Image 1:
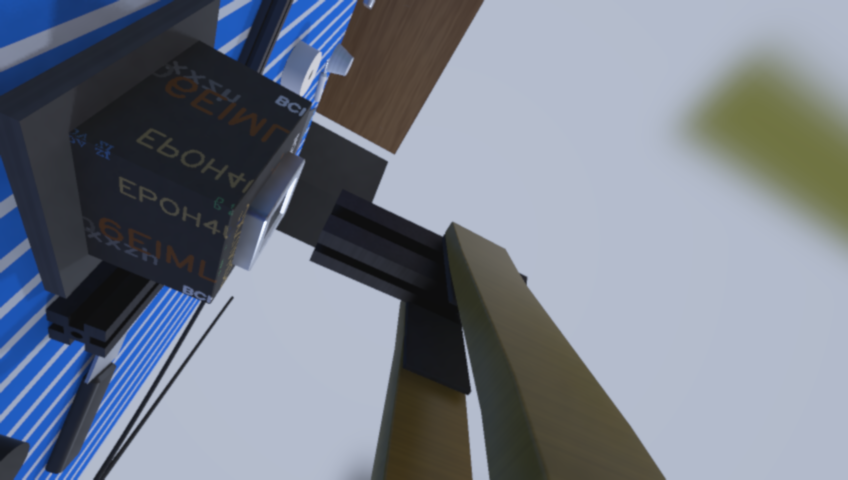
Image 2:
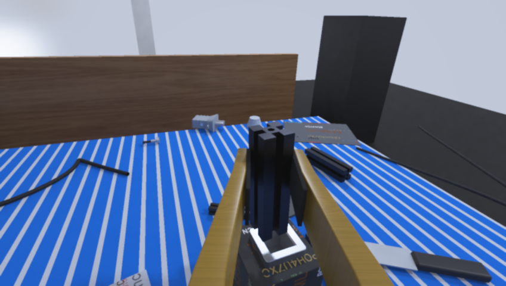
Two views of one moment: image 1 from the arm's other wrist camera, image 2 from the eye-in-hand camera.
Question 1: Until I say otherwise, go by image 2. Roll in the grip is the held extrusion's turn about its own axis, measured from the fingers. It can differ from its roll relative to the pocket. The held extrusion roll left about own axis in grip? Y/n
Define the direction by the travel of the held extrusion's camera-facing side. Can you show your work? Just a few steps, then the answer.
Across its leading end, its midline runs from (255, 232) to (280, 222)
Square in the fingers, that would run from (254, 227) to (282, 227)
So it's rolled about 26° right
So: no
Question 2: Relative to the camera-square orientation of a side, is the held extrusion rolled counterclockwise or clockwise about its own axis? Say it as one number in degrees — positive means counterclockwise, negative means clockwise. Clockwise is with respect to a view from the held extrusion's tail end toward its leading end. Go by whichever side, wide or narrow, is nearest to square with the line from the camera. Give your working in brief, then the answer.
Across its leading end, its midline runs from (255, 232) to (280, 222)
Square to the camera, that would run from (254, 226) to (282, 228)
So it's rolled about 31° counterclockwise
So: 31
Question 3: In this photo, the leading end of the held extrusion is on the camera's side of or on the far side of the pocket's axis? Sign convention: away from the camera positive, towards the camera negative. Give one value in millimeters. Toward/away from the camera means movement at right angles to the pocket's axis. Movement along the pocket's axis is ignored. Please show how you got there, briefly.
Image 2: leading end at (268, 227), pocket at (276, 238)
Image 1: leading end at (325, 225), pocket at (277, 215)
Let g be the gap along the axis, d the offset away from image 2's camera, and s the offset to the right in image 2
s ≈ -7.0 mm
In image 2 it looks 6.6 mm out along the axis: 0.69 g + 0.72 d + 0.02 s = 6.6
In image 1 it looks 15.9 mm out along the axis: 1.0 g + 0.09 d + 0.03 s = 15.9
Solving: g = 16.7 mm, d = -6.7 mm
So: -6.7
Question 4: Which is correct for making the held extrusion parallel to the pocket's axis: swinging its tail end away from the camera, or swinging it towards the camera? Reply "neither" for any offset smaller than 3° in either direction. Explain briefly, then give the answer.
If it were straight, the held extrusion would be seen about 46° from end-on
It's seen about 45° from end-on
Its tail end leans 46 - 45 = 1° towards the camera, so its leading end points away from the camera
So: neither
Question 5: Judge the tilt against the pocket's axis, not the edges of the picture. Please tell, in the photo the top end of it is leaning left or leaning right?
left
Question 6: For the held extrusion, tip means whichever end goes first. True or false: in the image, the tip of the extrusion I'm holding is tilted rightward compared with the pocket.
True
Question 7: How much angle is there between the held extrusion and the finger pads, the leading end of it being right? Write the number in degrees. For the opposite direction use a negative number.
2
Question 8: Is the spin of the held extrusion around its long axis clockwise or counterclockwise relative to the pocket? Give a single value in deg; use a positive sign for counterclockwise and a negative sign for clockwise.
3
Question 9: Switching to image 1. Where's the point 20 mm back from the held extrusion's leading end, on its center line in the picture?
(377, 248)
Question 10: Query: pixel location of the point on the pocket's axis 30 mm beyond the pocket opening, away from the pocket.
(352, 251)
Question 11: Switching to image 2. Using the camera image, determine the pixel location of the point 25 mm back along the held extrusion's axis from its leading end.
(269, 200)
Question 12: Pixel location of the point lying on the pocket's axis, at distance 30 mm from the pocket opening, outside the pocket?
(279, 208)
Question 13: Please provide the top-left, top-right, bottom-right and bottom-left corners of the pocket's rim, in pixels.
(259, 232), (282, 226), (295, 244), (270, 252)
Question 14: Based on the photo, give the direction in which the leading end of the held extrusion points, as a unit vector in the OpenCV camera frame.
[0.01, 0.89, 0.45]
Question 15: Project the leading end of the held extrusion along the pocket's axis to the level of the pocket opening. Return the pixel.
(267, 244)
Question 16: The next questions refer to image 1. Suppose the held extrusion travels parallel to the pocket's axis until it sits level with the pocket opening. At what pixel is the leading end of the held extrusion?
(280, 203)
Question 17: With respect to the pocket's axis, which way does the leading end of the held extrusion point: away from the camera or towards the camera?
away
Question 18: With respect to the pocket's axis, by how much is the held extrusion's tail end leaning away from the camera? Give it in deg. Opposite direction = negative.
-2
